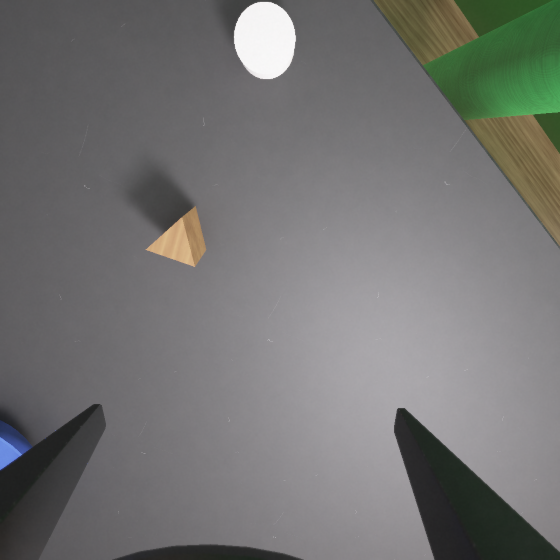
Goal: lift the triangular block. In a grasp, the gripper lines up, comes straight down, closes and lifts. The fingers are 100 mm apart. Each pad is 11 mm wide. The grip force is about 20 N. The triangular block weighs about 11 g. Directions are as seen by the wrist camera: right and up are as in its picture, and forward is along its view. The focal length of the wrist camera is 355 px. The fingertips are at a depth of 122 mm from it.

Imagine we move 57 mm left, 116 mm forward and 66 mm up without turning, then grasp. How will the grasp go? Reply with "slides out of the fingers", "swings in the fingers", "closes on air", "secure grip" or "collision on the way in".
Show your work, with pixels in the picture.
Open fingertips: (104, 250) and (253, 252)
Their height above the table: 34 mm
Way in: clear.
The fingers overlap it by 4 mm from their tips.
Width at the pads: 30 mm
Once gripped, the pads press on it about 5° from head-on.
Weight: about 11 g
Center of mass: (181, 237), 6 mm horizontally from the middle of where it's gripped
The pads can hold that.
Answer: secure grip

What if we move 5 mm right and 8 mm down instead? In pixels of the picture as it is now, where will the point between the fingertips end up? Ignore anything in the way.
(265, 440)

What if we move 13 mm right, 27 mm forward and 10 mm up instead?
(285, 369)
